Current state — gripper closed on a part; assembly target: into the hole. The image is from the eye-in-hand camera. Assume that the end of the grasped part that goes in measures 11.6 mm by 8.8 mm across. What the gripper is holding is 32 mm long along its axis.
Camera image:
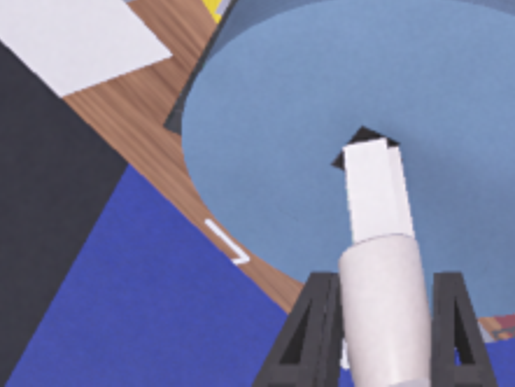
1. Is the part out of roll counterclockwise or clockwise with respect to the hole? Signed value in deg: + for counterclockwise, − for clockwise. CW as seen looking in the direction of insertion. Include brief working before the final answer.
Across its tip, its midline runs from [338, 164] to [391, 154]
Matched to the hole, that would run from [340, 158] to [388, 161]
So it's rolled about 27° counterclockwise
So: 27
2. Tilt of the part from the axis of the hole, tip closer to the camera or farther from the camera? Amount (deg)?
closer, 6°
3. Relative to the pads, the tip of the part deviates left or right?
left
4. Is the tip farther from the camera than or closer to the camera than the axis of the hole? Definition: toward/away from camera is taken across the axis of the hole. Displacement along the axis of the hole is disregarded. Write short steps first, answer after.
Tip at [364, 159], hole at [364, 154]
Gap along the axis ≈ 2.2 mm
Pushed straight in, it lands at [367, 147]
Its miss has a component of 6.8 px closer to the camera
Scale that way ≈ 3.85 px/mm
Offset = 6.8 / 3.85 = 1.8 mm
So: closer
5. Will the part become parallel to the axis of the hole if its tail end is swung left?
yes
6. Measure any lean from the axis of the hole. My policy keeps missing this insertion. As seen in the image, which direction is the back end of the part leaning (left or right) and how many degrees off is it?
Right, 20 degrees
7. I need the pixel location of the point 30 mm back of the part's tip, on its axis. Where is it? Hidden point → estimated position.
[394, 375]
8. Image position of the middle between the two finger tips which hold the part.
[388, 295]
